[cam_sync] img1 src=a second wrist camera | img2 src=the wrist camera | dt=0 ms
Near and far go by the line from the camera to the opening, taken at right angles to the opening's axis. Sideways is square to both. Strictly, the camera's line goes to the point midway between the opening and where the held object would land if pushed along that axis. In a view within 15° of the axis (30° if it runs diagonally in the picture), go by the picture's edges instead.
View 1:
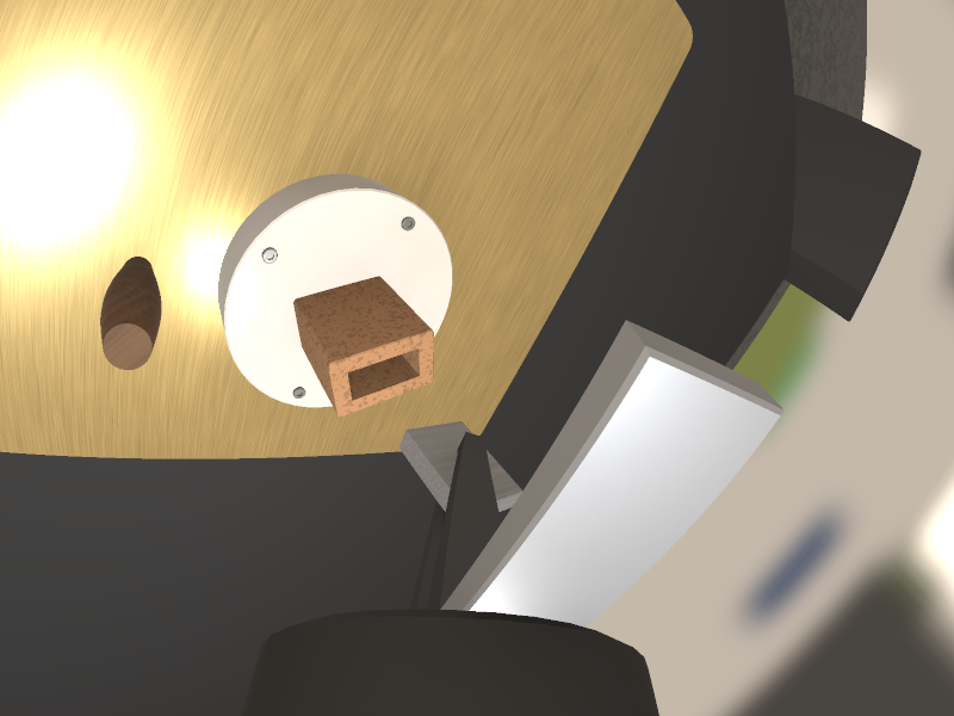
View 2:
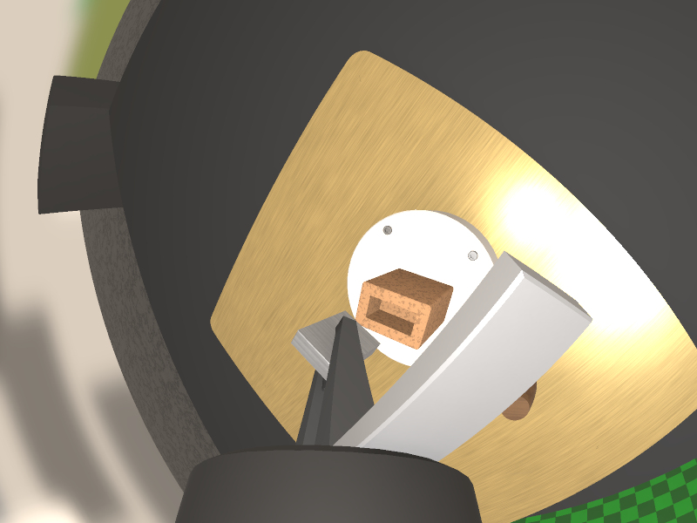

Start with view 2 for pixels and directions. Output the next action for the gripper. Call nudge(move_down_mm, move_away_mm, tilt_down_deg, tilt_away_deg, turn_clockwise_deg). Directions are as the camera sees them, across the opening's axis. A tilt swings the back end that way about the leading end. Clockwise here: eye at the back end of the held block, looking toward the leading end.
nudge(1.2, 0.2, 2, 1, -21)

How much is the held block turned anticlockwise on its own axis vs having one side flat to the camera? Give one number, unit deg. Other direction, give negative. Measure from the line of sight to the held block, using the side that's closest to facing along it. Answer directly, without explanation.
21
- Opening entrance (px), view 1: x=385, y=374
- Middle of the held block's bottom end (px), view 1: x=431, y=433
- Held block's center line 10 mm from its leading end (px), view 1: x=450, y=457
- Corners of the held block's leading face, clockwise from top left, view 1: x=405, y=429, x=461, y=420, x=453, y=437, x=398, y=446
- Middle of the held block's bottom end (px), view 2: x=358, y=332
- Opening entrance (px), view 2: x=390, y=315
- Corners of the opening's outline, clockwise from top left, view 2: x=370, y=295, x=417, y=313, x=410, y=336, x=365, y=317
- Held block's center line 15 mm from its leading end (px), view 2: x=337, y=344
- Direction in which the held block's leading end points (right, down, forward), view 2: [0.55, -0.11, 0.83]
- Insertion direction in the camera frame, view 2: [0.54, -0.14, 0.83]
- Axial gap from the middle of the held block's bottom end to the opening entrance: 28.3 mm
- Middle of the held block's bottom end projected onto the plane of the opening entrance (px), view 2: x=389, y=313
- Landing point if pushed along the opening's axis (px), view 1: x=387, y=376
